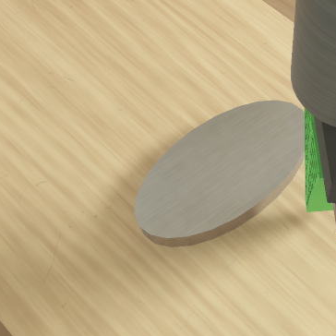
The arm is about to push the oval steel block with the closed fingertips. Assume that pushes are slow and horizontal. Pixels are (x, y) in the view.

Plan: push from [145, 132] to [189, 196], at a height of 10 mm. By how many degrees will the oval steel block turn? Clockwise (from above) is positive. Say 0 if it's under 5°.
-31
